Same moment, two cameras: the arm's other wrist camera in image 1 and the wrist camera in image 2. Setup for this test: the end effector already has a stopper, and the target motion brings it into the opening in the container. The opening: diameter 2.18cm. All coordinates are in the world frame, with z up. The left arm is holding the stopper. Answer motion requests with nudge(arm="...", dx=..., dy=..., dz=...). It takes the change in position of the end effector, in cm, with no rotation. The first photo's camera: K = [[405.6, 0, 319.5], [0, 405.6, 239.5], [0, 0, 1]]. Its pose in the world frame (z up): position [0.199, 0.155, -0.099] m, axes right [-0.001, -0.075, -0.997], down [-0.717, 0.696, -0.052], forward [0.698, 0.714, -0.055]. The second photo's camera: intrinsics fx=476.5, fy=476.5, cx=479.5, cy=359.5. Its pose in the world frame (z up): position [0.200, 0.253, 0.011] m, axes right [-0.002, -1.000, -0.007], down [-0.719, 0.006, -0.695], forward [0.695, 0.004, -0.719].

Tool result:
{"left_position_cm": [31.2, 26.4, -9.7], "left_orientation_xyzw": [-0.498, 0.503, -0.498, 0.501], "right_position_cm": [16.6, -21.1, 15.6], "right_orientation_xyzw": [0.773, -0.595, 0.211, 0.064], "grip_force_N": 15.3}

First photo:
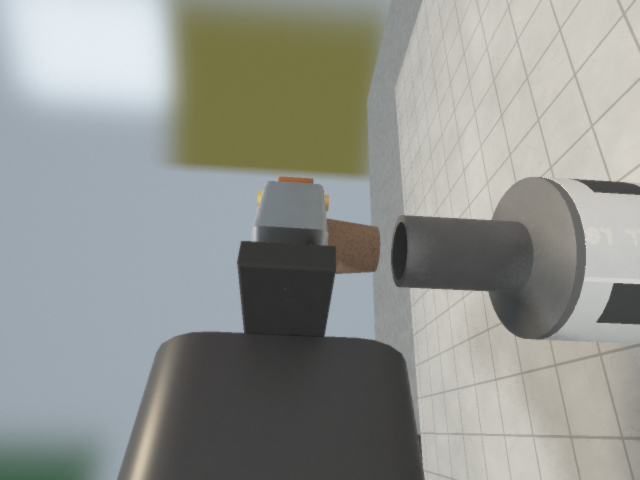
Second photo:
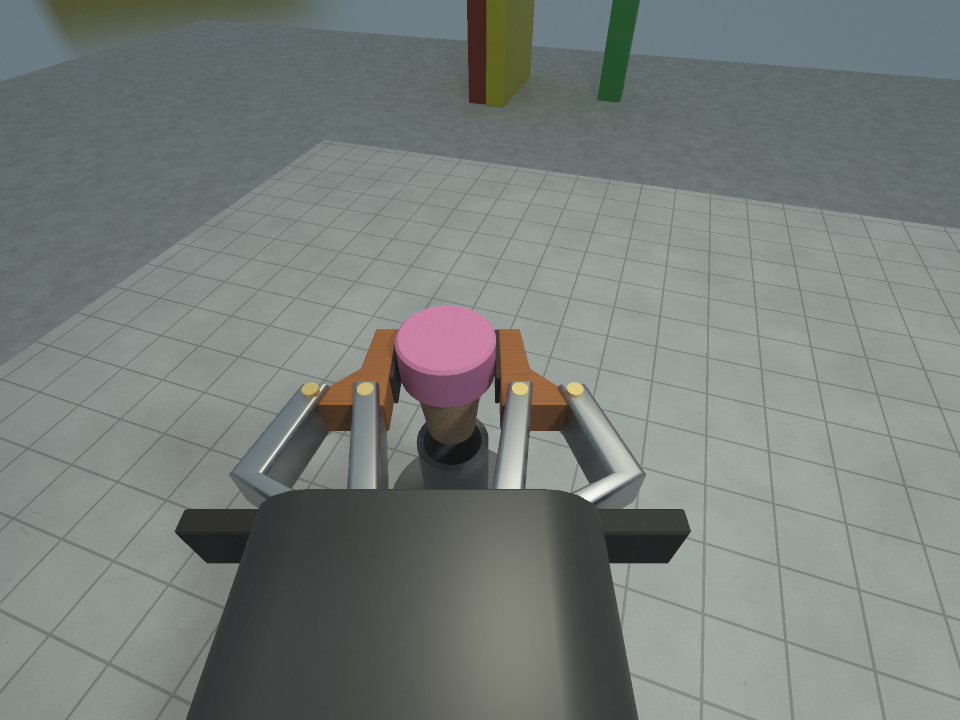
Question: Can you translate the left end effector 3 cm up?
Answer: nudge(arm="left", dx=0.0, dy=0.0, dz=3.0)
